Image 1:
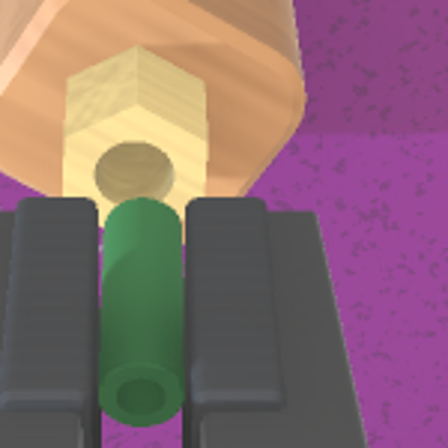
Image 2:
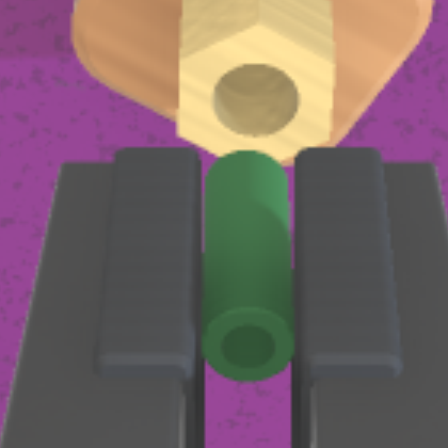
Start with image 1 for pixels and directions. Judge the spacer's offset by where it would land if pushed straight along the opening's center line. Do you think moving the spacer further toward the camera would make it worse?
Yes
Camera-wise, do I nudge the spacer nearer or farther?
farther
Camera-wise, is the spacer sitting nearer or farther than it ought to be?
nearer
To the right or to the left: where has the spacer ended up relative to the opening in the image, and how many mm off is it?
To the right, 1 mm
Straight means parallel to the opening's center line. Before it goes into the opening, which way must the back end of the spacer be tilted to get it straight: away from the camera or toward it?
The back end must be tilted 2° toward the camera.
